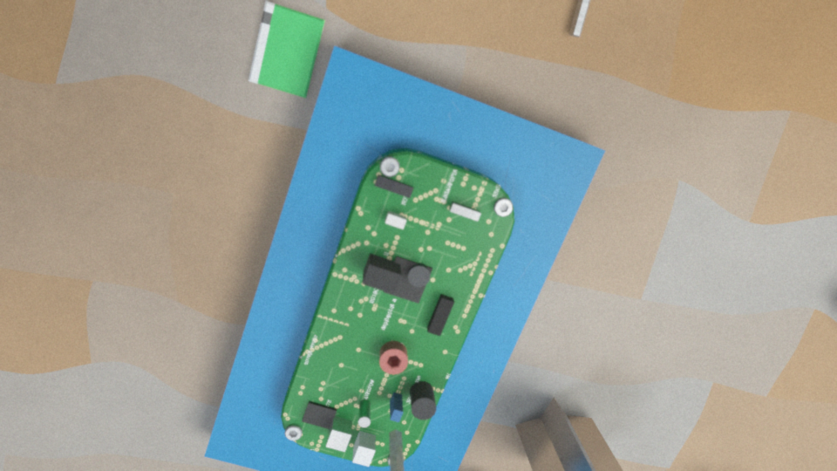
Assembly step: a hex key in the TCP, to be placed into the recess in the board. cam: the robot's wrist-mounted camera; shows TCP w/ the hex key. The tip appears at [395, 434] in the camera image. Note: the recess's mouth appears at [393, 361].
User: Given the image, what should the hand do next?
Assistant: Twist the hex key 21° clockwise, as seen from its tail end. Then slide it straight in.
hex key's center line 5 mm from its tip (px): [396, 450]
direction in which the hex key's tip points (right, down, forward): [-0.06, -0.29, 0.95]
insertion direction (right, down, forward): [-0.06, -0.29, 0.95]
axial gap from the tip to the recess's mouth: 31.0 mm
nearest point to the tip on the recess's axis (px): [397, 434]
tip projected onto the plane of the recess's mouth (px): [392, 362]
